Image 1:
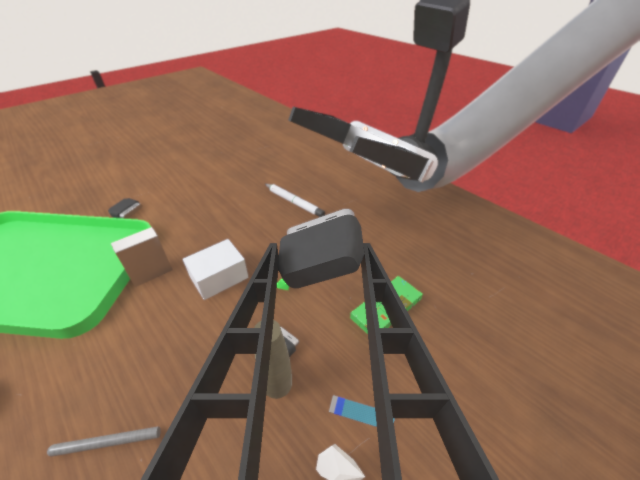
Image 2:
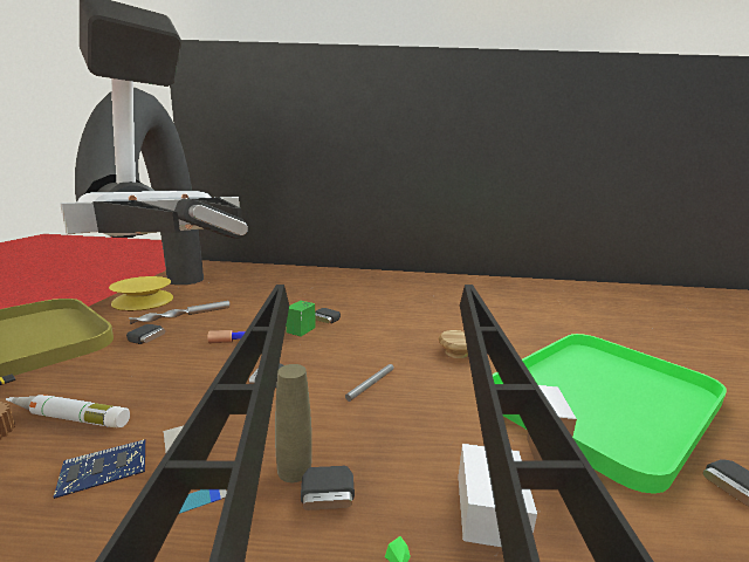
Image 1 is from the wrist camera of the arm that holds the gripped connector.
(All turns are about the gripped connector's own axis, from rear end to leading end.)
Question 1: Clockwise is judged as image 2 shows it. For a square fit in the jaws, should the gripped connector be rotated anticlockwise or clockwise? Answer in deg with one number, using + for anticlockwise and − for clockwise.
25
